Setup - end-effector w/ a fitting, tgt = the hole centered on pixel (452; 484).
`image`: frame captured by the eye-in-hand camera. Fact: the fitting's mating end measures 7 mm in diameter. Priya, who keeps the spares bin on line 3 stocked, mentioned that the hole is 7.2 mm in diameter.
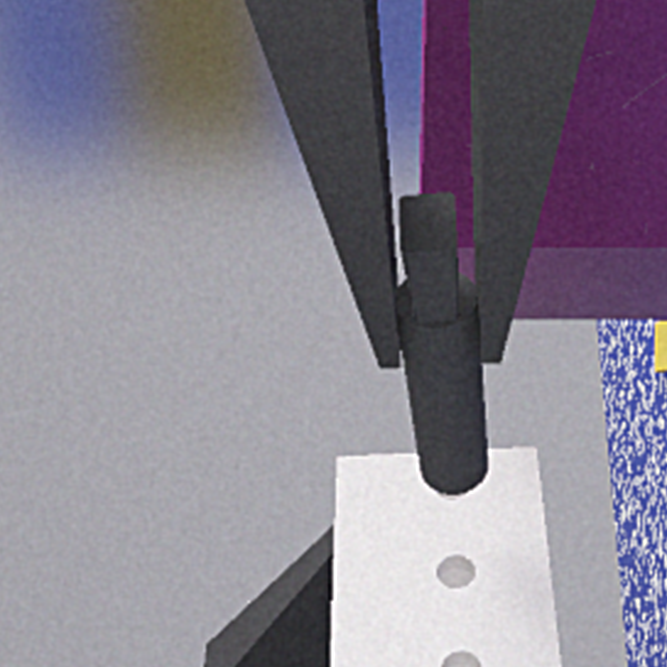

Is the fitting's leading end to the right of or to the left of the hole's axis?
Right
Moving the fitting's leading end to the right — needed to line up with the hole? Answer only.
No
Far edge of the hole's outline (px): (451, 469)
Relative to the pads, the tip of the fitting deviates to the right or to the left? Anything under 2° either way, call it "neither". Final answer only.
Right
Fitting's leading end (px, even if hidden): (456, 481)
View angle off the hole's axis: 35.7°
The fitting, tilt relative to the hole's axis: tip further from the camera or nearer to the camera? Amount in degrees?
1.2° further
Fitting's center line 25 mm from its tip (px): (446, 396)
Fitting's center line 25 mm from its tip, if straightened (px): (452, 393)
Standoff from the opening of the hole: 11.3 mm
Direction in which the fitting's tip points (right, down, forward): [0.01, 0.63, 0.77]
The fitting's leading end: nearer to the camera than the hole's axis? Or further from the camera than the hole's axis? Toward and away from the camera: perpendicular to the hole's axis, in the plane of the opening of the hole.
Nearer
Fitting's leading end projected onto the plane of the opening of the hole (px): (457, 516)
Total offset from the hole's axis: 7.6 mm
